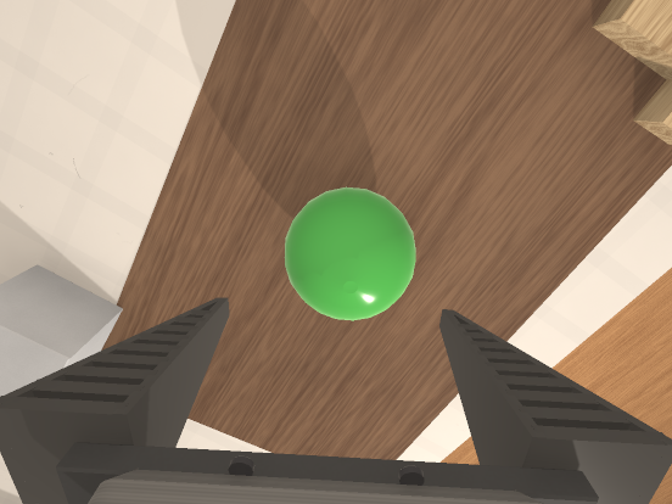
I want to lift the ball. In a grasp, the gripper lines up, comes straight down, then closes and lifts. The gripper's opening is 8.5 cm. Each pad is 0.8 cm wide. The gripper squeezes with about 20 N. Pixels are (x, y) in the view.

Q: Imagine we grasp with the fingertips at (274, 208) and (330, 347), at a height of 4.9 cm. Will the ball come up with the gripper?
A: No.
